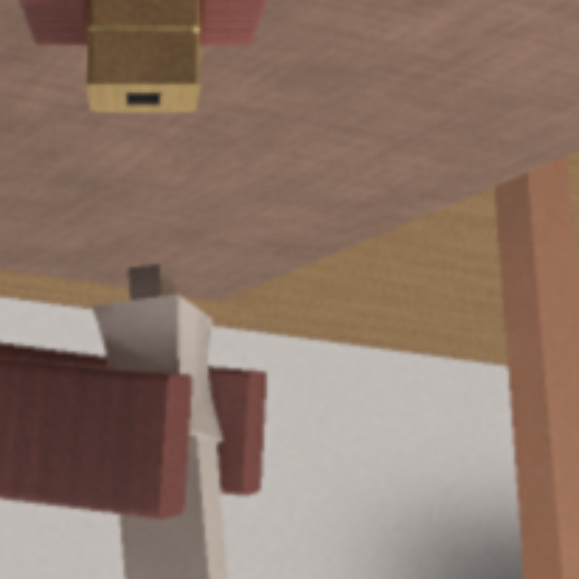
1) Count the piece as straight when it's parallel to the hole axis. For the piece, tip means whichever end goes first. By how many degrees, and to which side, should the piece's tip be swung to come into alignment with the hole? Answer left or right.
5 degrees, right
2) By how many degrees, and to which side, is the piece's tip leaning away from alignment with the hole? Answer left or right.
5 degrees, left
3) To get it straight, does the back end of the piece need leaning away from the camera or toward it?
Away from the camera
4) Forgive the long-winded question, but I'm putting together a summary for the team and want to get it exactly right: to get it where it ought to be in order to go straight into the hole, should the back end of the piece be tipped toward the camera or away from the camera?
Away
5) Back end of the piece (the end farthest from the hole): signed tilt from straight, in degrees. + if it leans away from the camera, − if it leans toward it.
-7°
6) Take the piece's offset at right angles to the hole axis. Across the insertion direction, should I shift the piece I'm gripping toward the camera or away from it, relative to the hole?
I should shift it toward the camera.
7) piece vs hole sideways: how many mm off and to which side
1 mm, right
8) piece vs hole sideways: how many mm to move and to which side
1 mm, left
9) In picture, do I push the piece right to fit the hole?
No
